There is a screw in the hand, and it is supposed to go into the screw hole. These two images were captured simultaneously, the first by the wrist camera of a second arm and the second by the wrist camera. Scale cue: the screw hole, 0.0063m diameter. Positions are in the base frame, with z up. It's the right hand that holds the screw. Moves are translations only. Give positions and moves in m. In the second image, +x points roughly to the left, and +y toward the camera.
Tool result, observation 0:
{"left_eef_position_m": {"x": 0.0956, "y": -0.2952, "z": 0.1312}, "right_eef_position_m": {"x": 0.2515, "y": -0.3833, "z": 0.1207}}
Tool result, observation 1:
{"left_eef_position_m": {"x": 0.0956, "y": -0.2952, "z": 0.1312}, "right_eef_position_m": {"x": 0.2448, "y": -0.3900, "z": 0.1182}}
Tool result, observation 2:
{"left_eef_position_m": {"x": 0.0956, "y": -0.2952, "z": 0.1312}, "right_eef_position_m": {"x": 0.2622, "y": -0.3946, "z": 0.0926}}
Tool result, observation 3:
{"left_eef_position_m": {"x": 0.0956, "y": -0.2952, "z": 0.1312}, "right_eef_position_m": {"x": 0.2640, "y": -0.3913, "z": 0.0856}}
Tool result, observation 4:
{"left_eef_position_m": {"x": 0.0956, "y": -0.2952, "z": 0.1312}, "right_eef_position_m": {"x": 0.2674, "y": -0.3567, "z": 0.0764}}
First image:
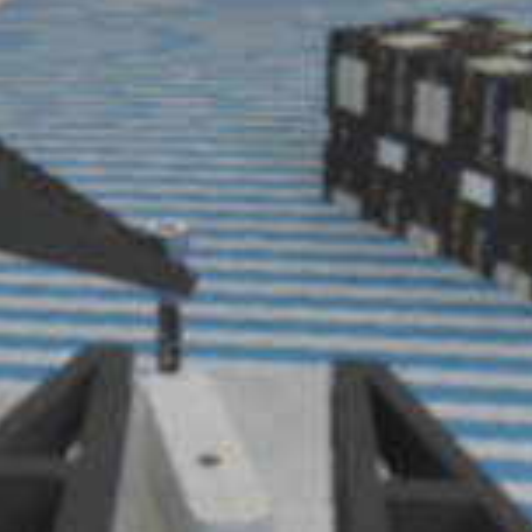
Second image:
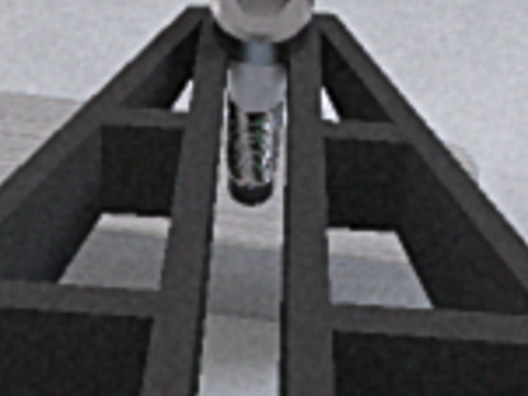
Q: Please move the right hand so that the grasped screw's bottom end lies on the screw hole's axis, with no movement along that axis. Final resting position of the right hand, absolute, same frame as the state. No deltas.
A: {"x": 0.2661, "y": -0.3655, "z": 0.0764}

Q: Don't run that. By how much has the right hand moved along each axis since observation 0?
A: {"x": 0.0159, "y": 0.0266, "z": -0.0443}

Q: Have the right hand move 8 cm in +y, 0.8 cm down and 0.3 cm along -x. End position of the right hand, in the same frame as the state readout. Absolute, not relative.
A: {"x": 0.2644, "y": -0.2767, "z": 0.0684}
